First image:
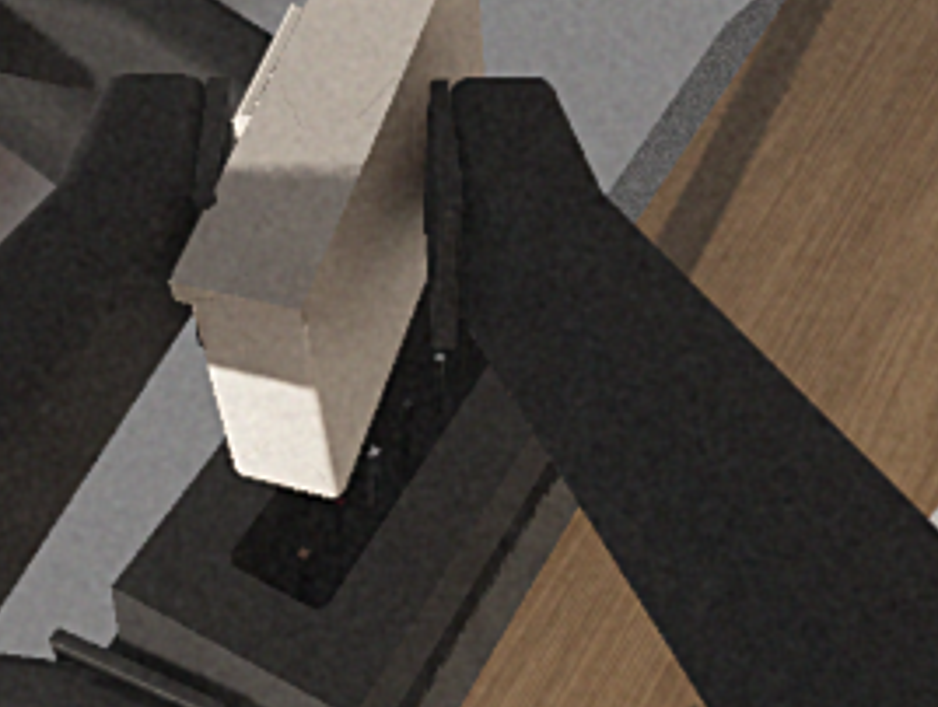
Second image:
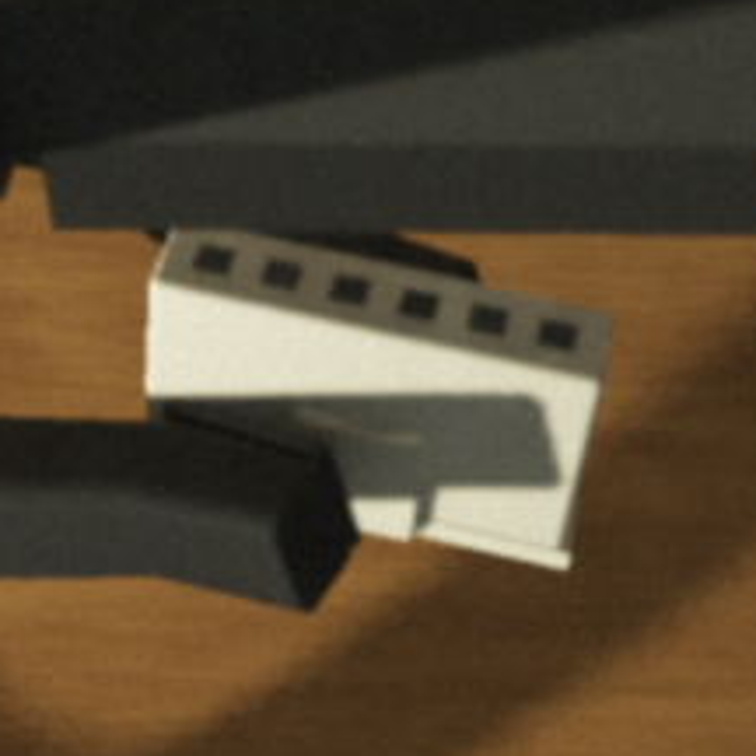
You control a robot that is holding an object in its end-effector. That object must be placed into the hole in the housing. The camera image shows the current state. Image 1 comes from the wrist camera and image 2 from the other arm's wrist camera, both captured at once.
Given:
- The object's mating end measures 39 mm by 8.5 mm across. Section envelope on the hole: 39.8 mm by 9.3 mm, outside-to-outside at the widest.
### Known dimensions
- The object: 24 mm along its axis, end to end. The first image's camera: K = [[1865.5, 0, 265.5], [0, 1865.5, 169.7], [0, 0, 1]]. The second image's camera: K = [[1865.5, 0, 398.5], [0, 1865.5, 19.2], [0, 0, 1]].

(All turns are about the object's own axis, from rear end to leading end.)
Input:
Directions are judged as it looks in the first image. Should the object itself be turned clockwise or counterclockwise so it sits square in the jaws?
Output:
Counterclockwise
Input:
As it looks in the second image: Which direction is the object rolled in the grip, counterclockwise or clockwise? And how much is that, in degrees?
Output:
19 degrees counterclockwise
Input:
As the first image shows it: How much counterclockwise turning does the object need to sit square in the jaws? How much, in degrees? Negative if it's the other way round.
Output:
+19
